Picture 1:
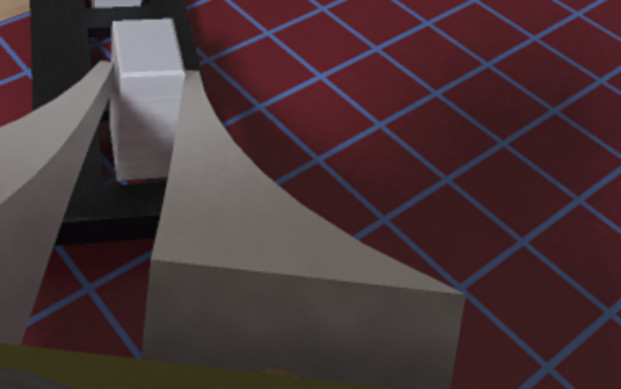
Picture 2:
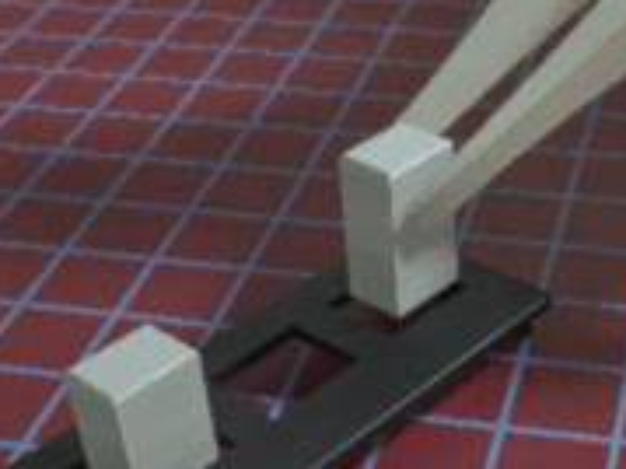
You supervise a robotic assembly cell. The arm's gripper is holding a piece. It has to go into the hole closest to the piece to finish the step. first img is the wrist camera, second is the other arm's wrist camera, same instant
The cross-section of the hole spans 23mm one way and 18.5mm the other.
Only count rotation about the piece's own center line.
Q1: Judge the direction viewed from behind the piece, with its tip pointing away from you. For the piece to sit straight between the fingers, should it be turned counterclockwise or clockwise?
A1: Clockwise
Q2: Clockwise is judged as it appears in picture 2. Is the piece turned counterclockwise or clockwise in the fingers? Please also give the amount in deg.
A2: Counterclockwise, 13.1°
